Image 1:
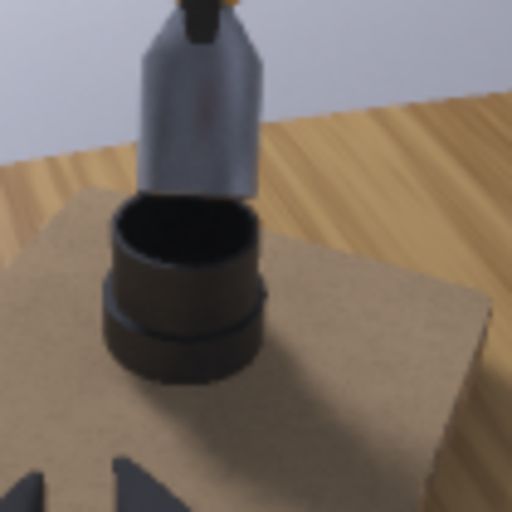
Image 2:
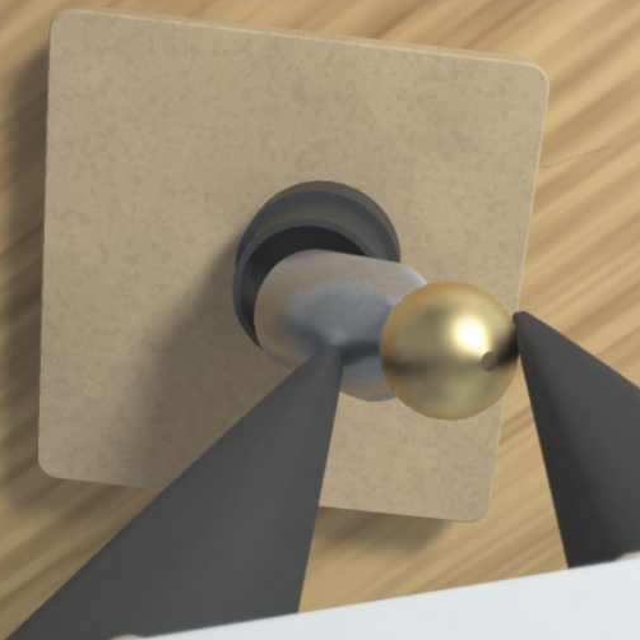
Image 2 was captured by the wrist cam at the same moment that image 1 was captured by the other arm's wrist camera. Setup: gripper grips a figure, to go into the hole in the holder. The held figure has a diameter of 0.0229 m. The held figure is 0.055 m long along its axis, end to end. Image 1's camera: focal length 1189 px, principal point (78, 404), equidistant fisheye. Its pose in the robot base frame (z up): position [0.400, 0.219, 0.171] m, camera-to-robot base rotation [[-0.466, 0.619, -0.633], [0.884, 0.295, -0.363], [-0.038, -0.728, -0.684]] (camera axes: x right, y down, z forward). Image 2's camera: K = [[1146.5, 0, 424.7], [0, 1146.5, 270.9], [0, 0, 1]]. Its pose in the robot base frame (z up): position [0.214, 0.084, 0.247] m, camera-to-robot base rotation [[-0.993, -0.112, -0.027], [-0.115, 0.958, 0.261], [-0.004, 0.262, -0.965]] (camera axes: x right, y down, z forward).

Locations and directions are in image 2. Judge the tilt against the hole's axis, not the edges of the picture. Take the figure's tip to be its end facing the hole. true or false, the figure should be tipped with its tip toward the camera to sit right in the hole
true

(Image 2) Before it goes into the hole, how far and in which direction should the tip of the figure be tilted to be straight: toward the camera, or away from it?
20° toward the camera

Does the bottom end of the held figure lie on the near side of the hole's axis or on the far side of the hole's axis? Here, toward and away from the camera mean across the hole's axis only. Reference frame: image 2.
far side

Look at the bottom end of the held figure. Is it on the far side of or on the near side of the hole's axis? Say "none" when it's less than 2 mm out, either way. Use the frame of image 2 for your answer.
none
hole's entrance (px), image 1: (186, 224)
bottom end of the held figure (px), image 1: (196, 196)
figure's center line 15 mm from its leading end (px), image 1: (200, 116)
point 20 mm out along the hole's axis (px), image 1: (187, 133)
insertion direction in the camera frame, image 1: [0.04, 0.73, 0.68]
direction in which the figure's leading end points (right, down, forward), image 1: [-0.04, 0.98, 0.17]
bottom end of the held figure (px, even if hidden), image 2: (311, 312)
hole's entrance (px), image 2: (309, 293)
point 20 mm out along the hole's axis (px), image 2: (297, 327)
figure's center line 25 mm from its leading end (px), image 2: (381, 331)
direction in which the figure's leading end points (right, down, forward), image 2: [-0.53, -0.09, 0.84]
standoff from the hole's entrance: 6 mm
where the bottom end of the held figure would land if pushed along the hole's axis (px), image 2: (315, 302)
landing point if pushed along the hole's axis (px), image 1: (195, 223)
